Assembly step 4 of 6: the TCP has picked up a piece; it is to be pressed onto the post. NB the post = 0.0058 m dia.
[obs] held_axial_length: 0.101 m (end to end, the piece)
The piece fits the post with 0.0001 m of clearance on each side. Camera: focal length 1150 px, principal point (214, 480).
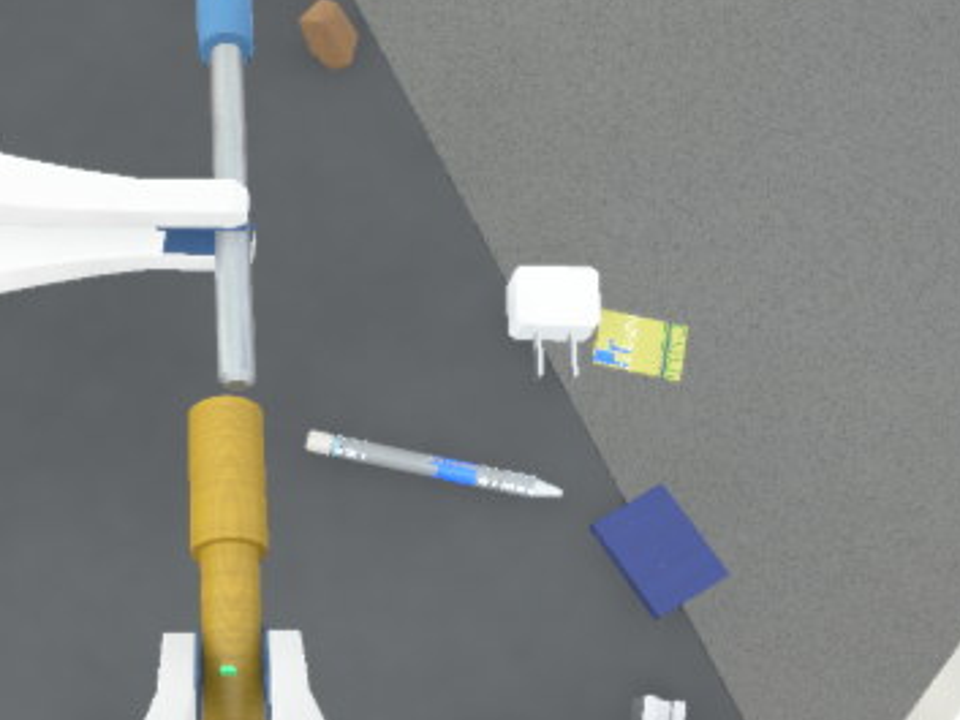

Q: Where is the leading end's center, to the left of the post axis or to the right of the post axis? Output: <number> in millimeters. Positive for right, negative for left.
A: -2
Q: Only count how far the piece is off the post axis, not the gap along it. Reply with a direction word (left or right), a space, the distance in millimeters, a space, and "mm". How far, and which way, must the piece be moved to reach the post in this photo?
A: right 2 mm
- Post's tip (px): (237, 385)
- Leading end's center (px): (225, 413)
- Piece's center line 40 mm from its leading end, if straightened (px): (232, 667)
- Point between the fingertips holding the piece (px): (232, 646)
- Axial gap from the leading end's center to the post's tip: 4 mm
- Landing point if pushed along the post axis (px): (224, 391)
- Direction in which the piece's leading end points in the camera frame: [-0.02, -0.90, 0.44]
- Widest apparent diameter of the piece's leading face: 73 px
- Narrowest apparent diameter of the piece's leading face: 36 px
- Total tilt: 0°
